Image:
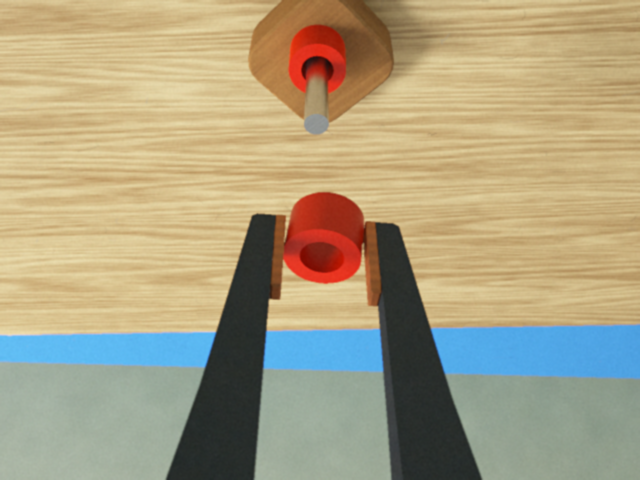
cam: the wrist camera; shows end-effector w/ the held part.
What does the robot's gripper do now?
Swing the held part's tail end 6° right, pivoting on its leading end. Move the held part 3.0 mm left and 1.8 mm towards the camera. Then push it straight on.

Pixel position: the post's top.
(316, 124)

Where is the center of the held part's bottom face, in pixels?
(327, 219)

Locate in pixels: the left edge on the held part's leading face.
(290, 216)

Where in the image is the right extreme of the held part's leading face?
(364, 222)

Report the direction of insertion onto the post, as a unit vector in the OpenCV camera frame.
[0.01, -0.72, 0.70]

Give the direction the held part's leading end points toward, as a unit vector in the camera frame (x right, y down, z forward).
[0.11, -0.71, 0.70]

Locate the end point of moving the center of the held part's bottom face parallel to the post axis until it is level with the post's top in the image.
(327, 130)

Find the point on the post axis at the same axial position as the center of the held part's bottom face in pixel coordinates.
(314, 213)

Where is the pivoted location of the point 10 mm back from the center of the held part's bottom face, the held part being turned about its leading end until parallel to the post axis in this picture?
(327, 249)
